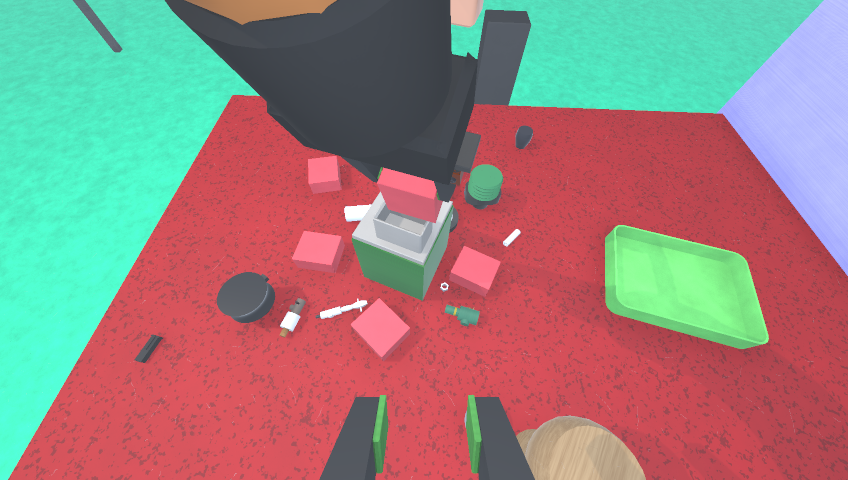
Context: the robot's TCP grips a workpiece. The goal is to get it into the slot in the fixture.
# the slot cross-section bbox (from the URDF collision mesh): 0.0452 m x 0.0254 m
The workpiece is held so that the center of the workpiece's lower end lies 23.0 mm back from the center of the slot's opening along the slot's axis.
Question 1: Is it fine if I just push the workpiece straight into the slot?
Not yet. Swing the workpiece's tail end 5° to the right and 15° further from the camera, pivoting on its leading end. Twist it 4° clockwise, as seen from its tail end. Move the workpiece 12.2 mm to the left and 5.5 mm further from the camera. Then slide it straight in.
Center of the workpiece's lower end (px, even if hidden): (416, 204)
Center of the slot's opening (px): (403, 215)
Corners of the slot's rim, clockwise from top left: (388, 198), (429, 213), (419, 233), (376, 217)
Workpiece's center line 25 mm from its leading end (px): (413, 192)
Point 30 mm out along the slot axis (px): (402, 194)
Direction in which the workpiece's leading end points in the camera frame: [0.04, 0.27, 0.96]
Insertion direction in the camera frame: [-0.03, 0.52, 0.85]
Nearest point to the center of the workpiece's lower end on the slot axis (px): (402, 199)
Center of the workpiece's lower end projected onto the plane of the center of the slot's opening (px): (416, 219)
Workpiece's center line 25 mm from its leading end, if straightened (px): (416, 185)
